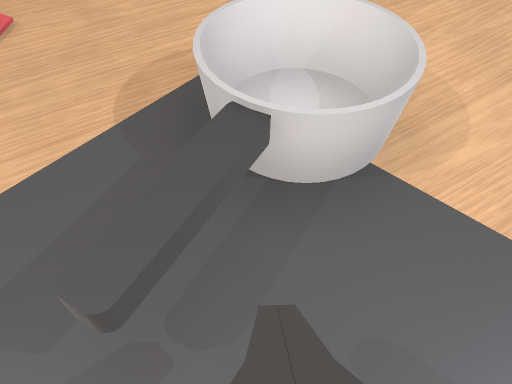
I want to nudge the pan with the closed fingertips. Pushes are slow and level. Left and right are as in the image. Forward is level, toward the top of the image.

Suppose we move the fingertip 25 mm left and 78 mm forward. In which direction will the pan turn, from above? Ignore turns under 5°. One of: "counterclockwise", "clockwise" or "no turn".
clockwise

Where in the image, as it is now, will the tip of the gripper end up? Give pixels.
(209, 138)

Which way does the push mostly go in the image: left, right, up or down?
up

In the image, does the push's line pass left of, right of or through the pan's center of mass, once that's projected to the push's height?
Left of it
